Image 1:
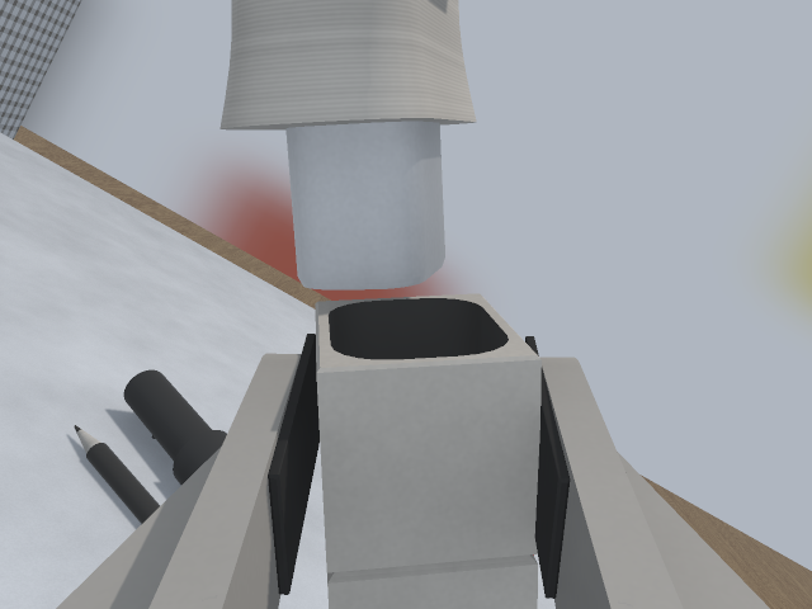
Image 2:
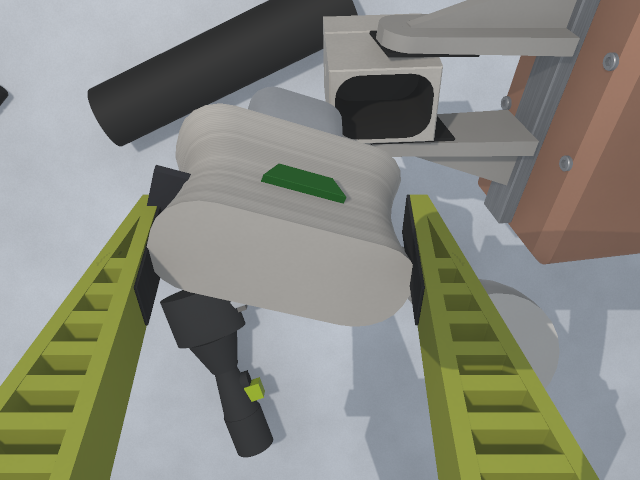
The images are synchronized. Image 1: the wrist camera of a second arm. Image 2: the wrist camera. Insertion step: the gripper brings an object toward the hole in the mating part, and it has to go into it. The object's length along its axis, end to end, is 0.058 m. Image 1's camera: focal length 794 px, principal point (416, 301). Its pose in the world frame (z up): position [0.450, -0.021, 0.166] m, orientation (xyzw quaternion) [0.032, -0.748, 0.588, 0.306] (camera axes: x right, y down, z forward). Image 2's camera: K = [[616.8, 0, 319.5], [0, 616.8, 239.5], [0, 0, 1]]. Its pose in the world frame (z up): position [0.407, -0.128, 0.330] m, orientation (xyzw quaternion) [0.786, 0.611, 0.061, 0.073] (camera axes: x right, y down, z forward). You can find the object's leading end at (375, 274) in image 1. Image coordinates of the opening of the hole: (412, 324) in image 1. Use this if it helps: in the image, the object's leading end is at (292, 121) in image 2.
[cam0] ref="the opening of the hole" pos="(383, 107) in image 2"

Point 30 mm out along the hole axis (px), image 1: (407, 72)
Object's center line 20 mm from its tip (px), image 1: (367, 142)
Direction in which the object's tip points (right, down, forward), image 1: [0.05, 0.98, 0.20]
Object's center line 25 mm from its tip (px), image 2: (289, 175)
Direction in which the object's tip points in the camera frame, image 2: [0.00, -0.69, 0.72]
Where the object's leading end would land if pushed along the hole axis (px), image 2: (292, 119)
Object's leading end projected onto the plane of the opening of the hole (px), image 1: (376, 282)

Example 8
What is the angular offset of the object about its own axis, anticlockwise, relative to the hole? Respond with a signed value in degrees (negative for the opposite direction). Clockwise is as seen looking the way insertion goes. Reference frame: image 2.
-20

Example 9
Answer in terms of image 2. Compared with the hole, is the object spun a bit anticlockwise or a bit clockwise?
clockwise

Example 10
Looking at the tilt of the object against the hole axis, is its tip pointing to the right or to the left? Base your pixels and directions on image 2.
Right

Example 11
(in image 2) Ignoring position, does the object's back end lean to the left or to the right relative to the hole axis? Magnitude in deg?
2° left

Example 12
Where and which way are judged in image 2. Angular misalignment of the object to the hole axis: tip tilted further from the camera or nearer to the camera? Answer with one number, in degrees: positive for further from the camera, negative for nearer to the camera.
-1

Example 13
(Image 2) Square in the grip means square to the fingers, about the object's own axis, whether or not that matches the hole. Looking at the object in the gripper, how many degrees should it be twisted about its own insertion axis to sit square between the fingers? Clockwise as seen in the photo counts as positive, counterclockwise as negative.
-19°

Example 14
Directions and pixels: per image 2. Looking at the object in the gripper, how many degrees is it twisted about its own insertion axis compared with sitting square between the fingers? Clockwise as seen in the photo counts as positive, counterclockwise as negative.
19°

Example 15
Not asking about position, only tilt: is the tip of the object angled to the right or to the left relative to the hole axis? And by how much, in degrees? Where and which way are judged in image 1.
2° right
